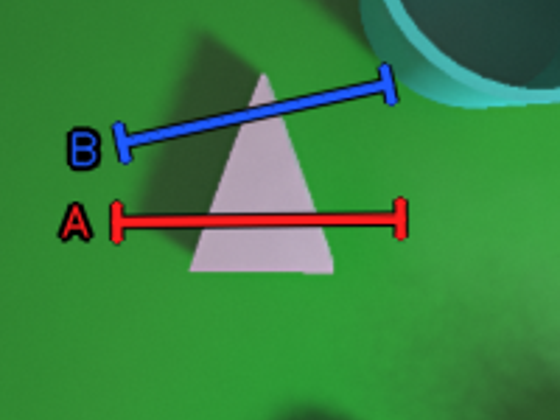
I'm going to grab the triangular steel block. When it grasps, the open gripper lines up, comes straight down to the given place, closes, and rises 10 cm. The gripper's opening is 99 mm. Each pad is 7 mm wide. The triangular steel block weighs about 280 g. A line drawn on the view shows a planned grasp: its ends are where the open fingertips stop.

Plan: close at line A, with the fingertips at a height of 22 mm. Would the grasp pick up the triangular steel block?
No
